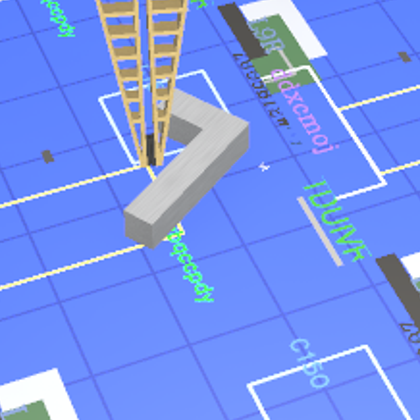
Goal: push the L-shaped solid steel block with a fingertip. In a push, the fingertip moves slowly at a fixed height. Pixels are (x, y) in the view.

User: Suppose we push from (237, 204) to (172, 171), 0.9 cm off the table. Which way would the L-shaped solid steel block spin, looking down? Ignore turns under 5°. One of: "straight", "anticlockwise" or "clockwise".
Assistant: clockwise
